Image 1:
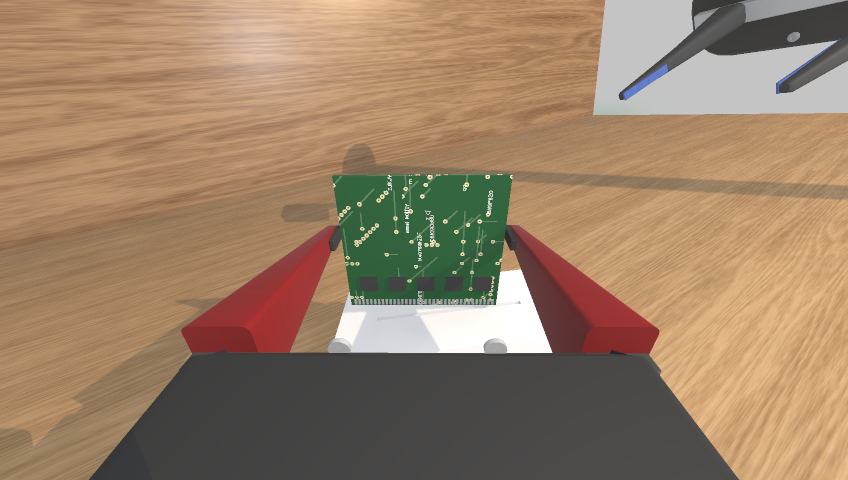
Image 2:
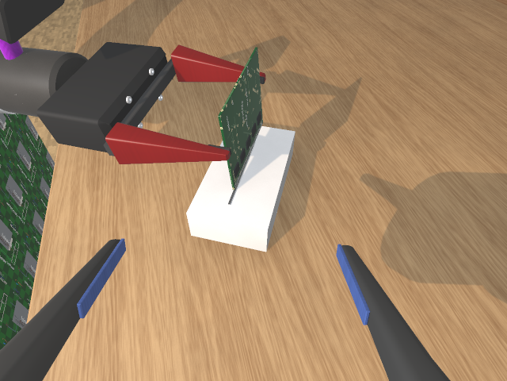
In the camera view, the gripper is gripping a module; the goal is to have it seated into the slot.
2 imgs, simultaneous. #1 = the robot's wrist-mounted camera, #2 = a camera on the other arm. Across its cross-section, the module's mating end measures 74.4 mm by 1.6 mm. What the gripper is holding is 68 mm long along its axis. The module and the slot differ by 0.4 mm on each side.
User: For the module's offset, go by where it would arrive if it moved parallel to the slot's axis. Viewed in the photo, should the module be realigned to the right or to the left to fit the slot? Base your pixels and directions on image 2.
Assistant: Left

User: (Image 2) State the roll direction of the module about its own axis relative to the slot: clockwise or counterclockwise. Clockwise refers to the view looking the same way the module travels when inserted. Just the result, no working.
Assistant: clockwise

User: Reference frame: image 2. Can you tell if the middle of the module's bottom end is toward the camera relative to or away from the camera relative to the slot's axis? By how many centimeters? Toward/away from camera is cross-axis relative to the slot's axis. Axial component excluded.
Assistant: 1.16 cm away

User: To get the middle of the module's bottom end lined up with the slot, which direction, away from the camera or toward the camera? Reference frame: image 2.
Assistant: toward

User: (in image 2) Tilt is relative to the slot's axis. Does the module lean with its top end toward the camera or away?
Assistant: toward

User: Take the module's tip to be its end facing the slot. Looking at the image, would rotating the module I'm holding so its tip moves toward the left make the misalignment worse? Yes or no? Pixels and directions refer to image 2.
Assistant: No

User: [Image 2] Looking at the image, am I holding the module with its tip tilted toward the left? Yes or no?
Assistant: No
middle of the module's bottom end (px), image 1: x=423, y=304
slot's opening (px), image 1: x=448, y=310
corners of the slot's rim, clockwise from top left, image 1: x=378, y=317, x=518, y=300, x=519, y=303, x=378, y=320
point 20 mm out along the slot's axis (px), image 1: x=445, y=278
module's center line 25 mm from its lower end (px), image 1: x=423, y=263
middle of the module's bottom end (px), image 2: x=249, y=153
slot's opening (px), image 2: x=243, y=168
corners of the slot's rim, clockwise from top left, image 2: x=253, y=139, x=256, y=140, x=231, y=204, x=228, y=203
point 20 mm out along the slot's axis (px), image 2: x=243, y=149
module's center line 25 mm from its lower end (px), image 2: x=246, y=130
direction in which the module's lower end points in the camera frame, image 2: [0.08, 0.61, 0.79]
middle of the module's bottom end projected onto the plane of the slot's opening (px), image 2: x=249, y=158
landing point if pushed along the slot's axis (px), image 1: x=424, y=312

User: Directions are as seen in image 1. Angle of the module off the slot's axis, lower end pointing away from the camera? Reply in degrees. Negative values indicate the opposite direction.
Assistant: +3

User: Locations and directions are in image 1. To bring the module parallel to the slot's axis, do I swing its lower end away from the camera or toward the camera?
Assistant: toward
